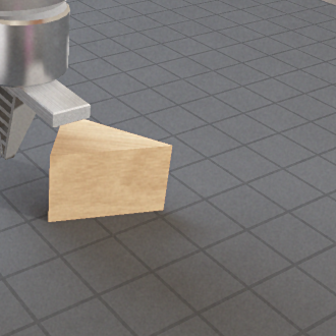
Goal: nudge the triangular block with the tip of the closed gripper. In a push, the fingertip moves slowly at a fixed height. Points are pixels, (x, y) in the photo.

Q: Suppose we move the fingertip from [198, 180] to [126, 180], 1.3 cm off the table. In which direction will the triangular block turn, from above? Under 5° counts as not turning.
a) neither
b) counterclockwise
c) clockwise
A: c
